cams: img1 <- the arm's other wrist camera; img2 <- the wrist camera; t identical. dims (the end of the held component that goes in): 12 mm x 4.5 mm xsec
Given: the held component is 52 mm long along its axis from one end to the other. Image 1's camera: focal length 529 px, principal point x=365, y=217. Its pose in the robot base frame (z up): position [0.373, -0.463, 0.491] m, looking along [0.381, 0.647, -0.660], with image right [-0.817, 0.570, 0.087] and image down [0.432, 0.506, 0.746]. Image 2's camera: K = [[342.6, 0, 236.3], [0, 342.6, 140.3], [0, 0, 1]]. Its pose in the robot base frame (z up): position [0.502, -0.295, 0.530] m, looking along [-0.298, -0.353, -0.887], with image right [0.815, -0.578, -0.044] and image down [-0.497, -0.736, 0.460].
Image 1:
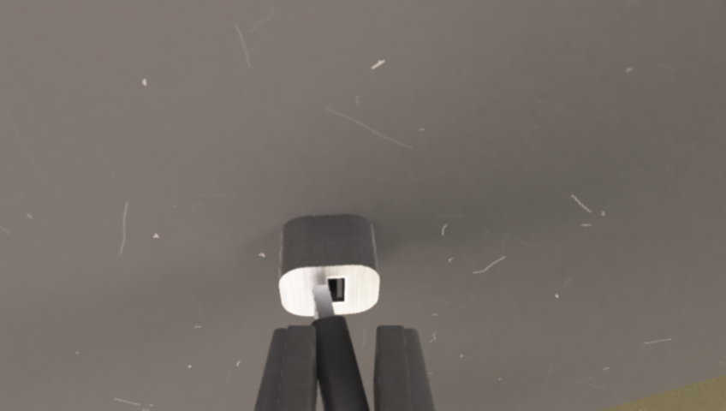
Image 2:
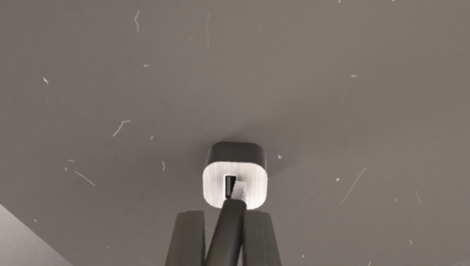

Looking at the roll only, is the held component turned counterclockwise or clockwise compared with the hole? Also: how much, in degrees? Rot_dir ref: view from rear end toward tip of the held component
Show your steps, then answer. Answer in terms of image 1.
Across its tip, its midline runs from x=312, y=300 to x=328, y=298
Matched to the hole, that would run from x=312, y=300 to x=328, y=298
So it's rolled about 0°
So: 0°
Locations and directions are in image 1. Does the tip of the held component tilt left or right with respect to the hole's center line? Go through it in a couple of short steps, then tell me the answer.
Tip at x=320, y=299
30 mm back along its center line: x=342, y=395
If it were straight, that would be at x=324, y=405
The difference has a component of 18.4 px right
At about 4.23 px/mm, that's 18.4 / 4.23 = 4.3 mm
Its rear end leans asin(4.3 / 30) = 8° that way, so its tip points left
So: Left
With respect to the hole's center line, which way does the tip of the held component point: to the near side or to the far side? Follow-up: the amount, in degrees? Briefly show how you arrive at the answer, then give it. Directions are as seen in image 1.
If it were straight, the held component would be seen about 57° from end-on
It's seen about 50° from end-on
Its rear end leans 57 - 50 = 7° to the near side, so its tip points to the far side
So: 7° to the far side
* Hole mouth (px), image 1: x=336, y=290
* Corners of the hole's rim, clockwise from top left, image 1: x=327, y=278, x=345, y=277, x=345, y=301, x=328, y=302
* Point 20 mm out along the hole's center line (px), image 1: x=340, y=355
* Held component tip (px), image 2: x=240, y=191
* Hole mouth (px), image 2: x=230, y=187
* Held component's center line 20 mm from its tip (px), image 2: x=231, y=227
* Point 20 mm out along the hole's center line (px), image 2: x=227, y=217
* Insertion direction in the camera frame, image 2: [0.04, -0.46, 0.89]
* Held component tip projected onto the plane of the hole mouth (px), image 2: x=241, y=188
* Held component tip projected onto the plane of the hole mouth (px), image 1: x=320, y=291
